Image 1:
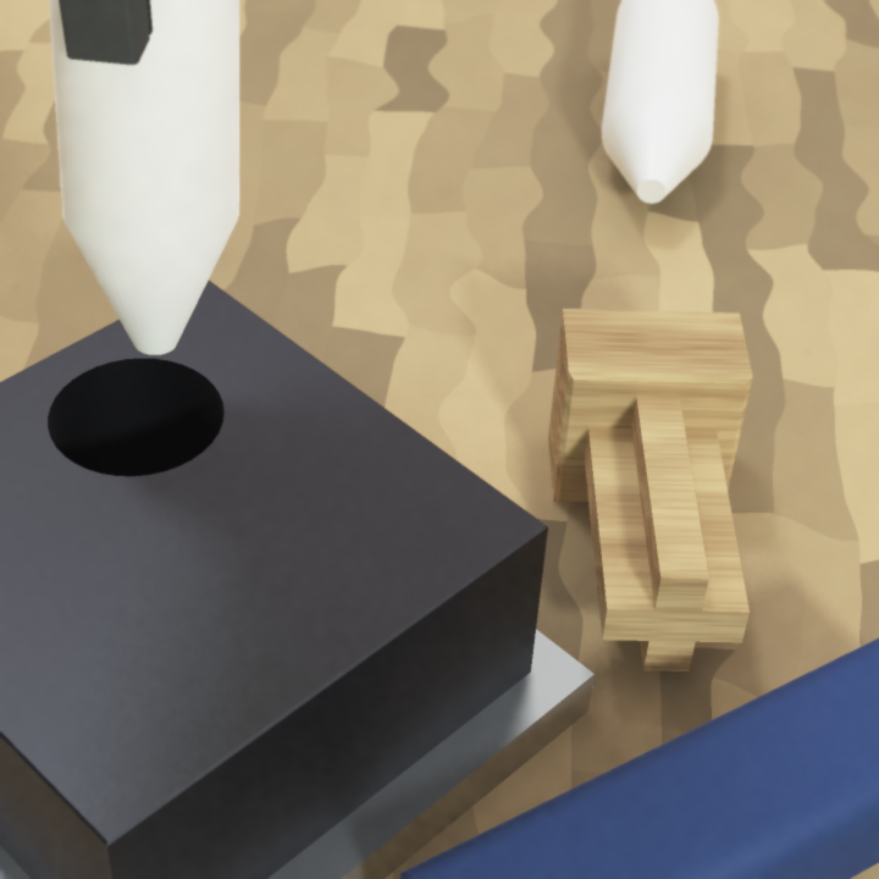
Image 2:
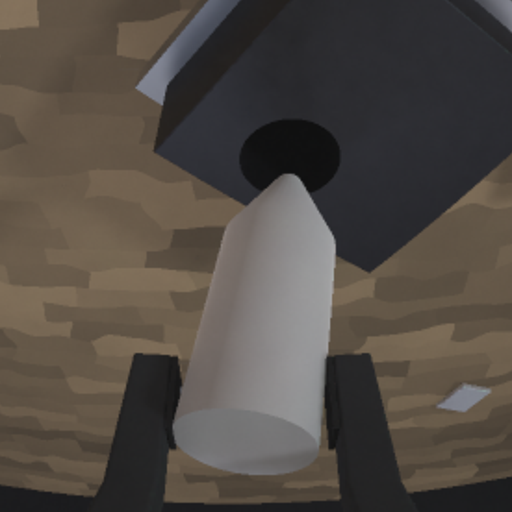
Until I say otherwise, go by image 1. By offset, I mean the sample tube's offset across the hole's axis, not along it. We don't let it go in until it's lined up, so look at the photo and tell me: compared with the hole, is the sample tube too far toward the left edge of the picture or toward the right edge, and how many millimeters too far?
Toward the right edge, 4.2 mm
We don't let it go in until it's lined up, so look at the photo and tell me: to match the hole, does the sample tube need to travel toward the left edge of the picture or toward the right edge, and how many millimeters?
Toward the left edge, 4.2 mm
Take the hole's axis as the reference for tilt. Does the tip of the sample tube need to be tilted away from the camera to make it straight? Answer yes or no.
yes
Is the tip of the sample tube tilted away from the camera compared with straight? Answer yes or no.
no
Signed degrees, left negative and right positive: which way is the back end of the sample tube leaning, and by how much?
+3°
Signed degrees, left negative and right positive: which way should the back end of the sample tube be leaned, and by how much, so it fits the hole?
-3°
